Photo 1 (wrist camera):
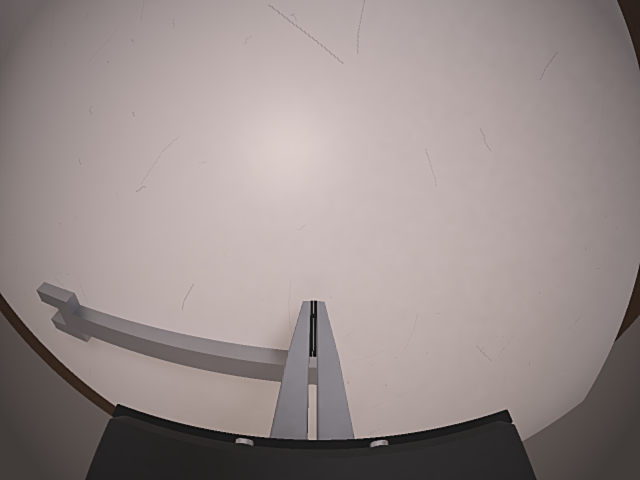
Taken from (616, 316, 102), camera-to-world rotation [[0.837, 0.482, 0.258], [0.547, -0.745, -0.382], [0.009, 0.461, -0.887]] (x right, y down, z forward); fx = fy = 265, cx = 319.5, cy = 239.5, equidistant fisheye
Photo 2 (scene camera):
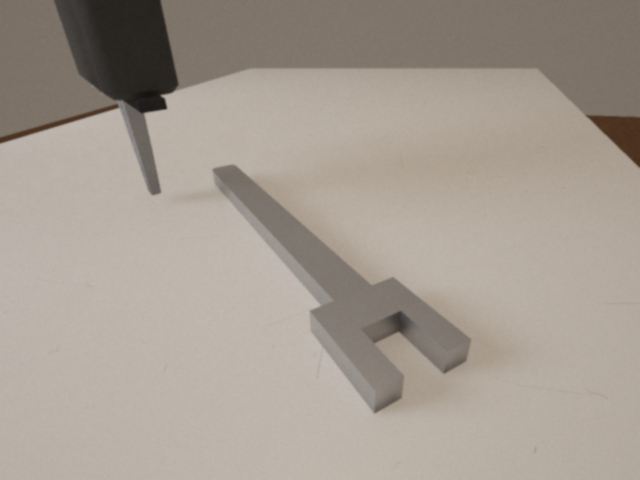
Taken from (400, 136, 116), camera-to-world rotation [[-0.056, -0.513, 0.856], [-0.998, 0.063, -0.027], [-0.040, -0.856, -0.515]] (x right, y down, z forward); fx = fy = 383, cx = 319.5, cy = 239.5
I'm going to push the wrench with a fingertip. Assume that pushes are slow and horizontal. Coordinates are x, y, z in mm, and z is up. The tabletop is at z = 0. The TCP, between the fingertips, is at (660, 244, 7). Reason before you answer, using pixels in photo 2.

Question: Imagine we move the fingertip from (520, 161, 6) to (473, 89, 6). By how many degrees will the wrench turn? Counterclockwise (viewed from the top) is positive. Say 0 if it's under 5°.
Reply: Center of mass: (292, 241)
Path: (254, 322) to (467, 409)
Looking along the push, its line passes 61 mm right of the center of mass.
Pushing on the right turns it counterclockwise.
Answer: 8
